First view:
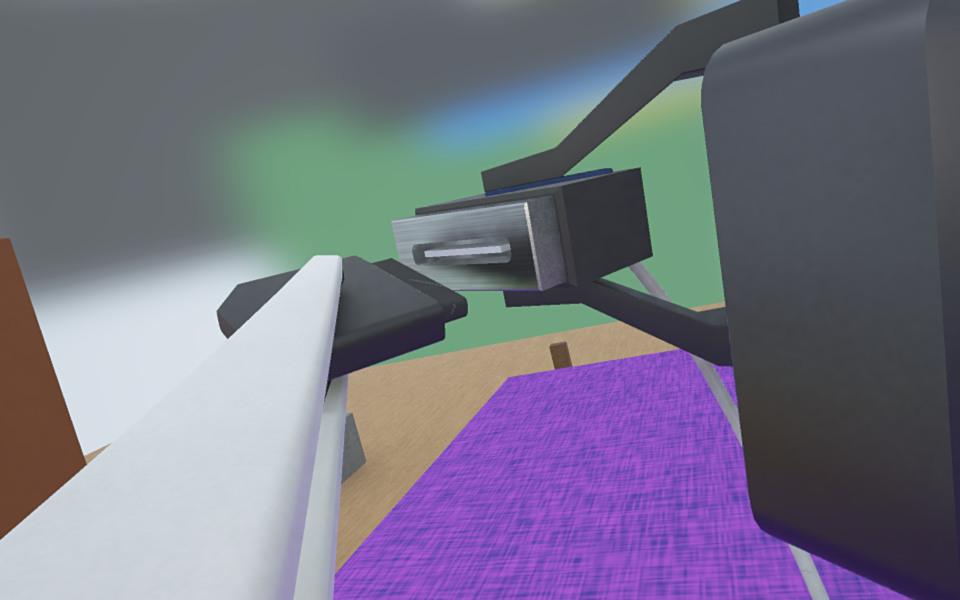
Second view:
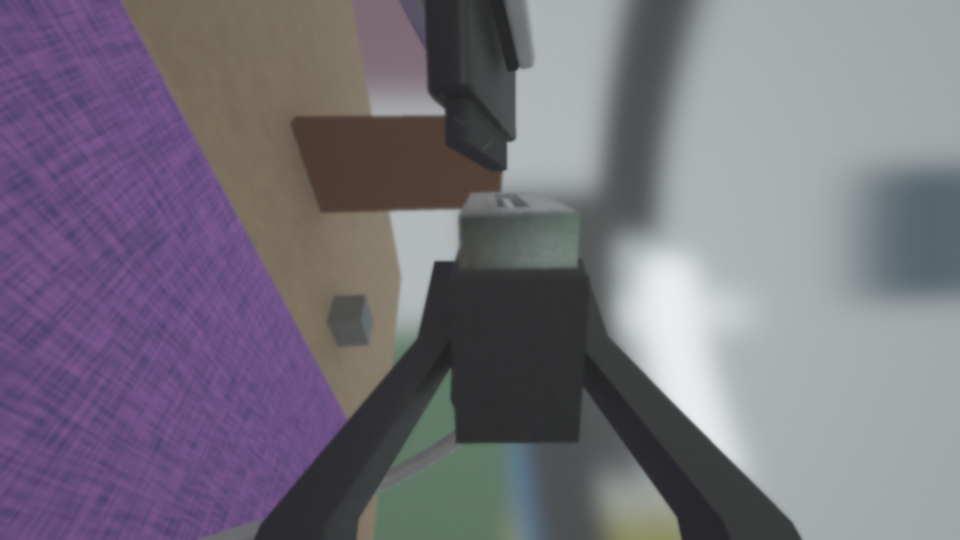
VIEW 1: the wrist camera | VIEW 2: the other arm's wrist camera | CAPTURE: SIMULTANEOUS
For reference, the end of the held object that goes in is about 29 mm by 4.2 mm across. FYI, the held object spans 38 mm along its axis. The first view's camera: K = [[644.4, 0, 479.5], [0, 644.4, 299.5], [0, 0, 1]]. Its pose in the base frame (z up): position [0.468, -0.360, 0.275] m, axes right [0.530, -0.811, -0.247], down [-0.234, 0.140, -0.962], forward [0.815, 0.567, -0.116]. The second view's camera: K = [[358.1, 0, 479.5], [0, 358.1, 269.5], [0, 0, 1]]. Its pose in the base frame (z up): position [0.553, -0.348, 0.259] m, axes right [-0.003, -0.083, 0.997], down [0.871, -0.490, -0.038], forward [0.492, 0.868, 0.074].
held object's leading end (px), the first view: [426, 284]
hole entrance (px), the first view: [457, 252]
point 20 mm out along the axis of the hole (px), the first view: [377, 276]
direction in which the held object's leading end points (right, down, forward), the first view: [0.81, -0.26, 0.53]
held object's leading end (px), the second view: [482, 160]
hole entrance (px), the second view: [508, 199]
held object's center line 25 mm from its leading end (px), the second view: [479, 19]
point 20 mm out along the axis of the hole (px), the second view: [508, 81]
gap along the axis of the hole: 7.1 mm
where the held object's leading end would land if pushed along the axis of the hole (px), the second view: [482, 198]
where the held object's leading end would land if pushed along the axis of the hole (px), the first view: [452, 276]
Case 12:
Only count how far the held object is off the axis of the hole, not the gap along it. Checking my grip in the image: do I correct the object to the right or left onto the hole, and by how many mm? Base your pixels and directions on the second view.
Right, 4.9 mm
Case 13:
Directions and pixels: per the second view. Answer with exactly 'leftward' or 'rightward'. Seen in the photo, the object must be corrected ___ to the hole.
rightward
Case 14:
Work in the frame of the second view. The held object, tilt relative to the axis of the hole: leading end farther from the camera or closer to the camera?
closer
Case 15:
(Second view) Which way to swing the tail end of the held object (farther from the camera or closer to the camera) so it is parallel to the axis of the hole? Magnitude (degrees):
closer, 9°
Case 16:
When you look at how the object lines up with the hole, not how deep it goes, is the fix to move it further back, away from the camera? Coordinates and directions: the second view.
No
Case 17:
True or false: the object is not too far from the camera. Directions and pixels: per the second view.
False
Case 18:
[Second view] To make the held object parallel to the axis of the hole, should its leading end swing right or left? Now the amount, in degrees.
0°
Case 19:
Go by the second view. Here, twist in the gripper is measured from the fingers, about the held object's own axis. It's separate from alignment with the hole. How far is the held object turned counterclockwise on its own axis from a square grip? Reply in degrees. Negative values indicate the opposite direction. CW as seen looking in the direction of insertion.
3
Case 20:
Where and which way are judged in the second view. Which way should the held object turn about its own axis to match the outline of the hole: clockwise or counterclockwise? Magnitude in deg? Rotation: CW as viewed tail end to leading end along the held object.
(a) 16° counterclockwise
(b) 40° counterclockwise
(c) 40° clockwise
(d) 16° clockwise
a
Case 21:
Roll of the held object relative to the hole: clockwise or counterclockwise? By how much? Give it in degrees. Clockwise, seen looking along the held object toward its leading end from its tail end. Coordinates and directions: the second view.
clockwise, 16°
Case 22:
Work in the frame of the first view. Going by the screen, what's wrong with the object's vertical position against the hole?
It's low
